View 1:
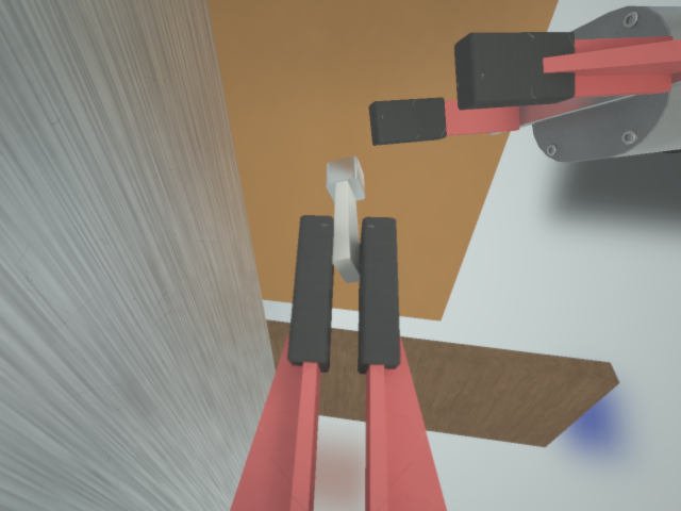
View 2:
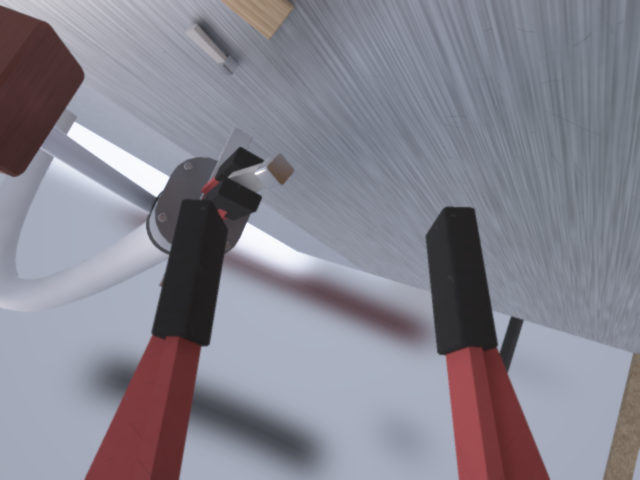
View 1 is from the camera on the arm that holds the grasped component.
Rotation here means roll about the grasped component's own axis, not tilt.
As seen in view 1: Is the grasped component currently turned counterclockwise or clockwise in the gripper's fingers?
counterclockwise
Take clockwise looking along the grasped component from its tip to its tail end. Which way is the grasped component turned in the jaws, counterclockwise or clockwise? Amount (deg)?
clockwise, 18°
